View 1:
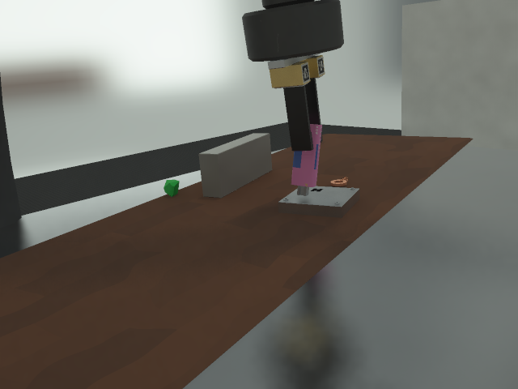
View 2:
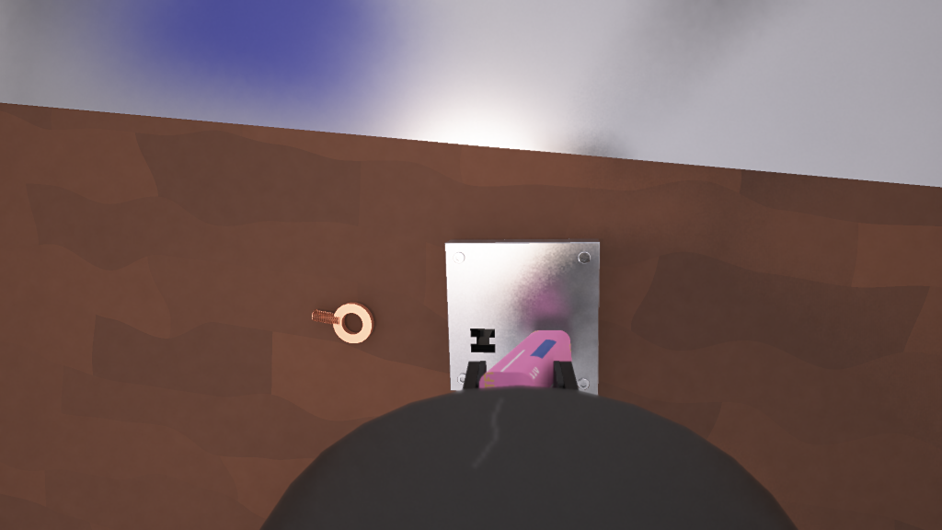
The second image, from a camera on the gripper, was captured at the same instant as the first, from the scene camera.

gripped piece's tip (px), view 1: (302, 195)
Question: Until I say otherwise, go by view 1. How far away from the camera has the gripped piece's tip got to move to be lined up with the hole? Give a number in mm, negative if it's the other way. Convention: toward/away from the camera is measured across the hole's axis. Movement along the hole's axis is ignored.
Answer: +24.7
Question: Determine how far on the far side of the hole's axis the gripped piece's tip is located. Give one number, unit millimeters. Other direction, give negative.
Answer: -24.7
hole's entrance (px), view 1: (316, 190)
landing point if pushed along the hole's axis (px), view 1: (302, 198)
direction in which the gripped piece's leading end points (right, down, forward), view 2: [0.34, -0.08, 0.94]
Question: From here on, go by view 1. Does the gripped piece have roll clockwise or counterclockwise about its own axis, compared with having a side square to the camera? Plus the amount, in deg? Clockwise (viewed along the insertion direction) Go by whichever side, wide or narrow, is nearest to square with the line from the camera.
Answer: Hard to tell from this view: probably between 24° clockwise and 26° counterclockwise. I'd look again from closer, or from another side.
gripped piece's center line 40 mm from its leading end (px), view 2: (530, 384)
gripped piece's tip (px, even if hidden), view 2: (555, 353)
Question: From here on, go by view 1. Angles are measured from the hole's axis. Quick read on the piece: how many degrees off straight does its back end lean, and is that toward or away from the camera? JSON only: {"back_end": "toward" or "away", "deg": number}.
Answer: {"back_end": "away", "deg": 7}
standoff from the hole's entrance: 2.9 mm
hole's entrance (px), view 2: (482, 340)
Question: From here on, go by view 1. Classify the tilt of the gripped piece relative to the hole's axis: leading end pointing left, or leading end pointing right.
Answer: left
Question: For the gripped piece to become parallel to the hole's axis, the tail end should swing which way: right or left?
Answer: left
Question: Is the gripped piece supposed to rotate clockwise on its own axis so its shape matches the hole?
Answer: yes
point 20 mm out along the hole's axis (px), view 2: (474, 358)
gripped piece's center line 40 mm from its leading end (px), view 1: (306, 151)
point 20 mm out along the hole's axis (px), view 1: (315, 169)
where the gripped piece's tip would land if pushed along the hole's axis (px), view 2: (555, 351)
